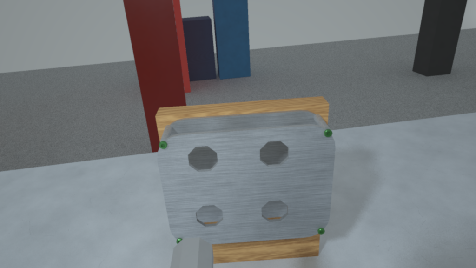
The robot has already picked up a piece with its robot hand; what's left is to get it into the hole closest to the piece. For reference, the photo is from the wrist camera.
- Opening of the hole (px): x=202, y=159
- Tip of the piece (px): x=193, y=252
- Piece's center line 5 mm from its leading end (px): x=192, y=262
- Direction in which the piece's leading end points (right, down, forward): [-0.03, -0.43, 0.90]
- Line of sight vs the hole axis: 30°
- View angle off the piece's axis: 46°
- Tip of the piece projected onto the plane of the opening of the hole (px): x=202, y=158
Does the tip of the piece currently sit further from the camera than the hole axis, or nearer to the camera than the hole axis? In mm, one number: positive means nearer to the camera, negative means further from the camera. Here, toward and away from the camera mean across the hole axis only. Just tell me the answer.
1
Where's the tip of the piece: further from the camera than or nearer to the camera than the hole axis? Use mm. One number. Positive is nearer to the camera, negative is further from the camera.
1
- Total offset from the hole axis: 1 mm
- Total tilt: 0°
